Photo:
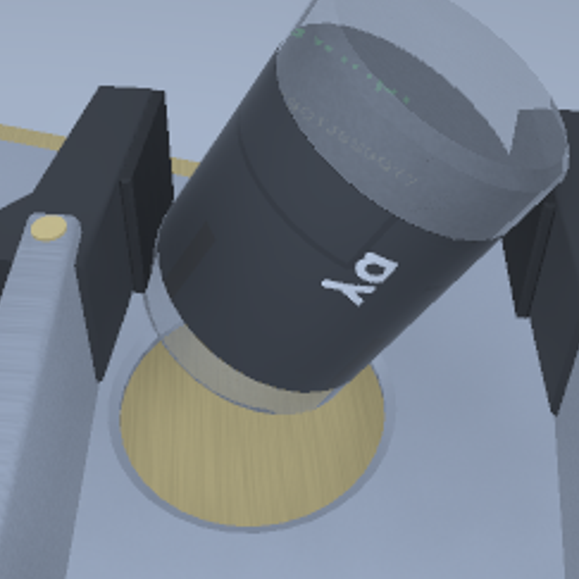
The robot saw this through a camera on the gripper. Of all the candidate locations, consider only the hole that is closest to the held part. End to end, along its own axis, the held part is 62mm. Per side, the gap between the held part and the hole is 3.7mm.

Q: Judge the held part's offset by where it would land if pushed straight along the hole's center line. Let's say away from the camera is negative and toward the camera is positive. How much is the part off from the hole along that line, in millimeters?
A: -4 mm
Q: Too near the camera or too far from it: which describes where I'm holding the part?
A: Too far from it.
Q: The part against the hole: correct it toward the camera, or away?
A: toward the camera
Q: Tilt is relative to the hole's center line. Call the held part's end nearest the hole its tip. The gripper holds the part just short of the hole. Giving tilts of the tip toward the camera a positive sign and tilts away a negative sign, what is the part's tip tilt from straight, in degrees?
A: -6°
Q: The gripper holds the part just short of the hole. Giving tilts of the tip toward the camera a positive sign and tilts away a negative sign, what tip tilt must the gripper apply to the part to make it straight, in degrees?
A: +6°
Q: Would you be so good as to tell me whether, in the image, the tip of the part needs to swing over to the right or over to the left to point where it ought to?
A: It needs to swing 29° over to the right.
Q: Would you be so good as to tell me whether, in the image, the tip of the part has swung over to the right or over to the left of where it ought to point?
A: It has swung 29° over to the left.
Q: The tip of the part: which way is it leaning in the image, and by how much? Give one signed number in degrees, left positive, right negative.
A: 29°
